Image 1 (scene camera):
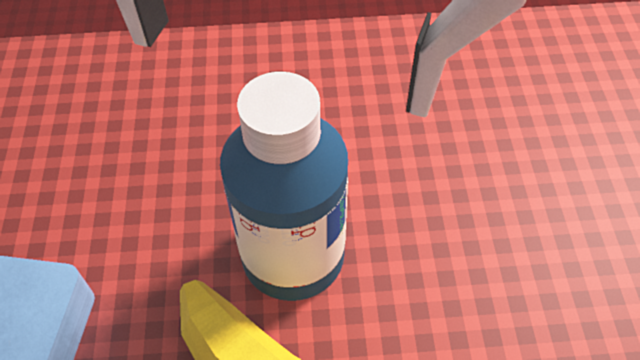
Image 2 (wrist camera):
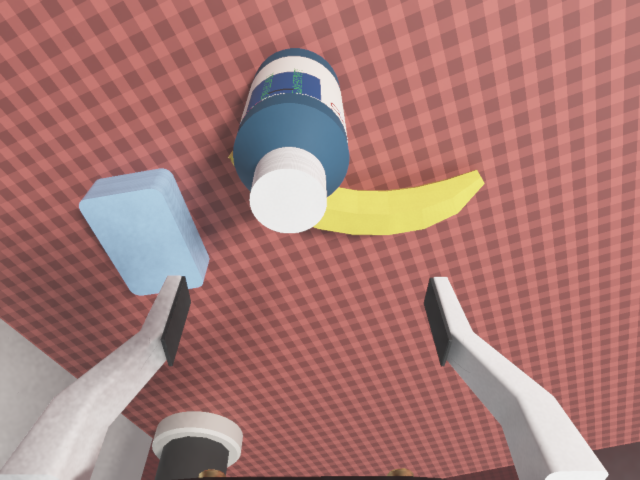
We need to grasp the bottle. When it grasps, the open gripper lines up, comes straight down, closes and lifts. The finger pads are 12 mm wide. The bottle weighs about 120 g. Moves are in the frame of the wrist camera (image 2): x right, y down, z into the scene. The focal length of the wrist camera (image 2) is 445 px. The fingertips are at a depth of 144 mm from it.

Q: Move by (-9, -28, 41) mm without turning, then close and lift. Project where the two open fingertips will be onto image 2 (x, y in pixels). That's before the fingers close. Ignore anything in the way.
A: (195, 210) and (381, 211)

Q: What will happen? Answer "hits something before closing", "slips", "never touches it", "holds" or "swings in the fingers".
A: slips

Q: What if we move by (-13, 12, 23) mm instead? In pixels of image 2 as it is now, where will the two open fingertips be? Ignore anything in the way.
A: (172, 314) and (377, 315)

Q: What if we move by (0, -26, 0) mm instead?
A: (188, 208) and (426, 210)
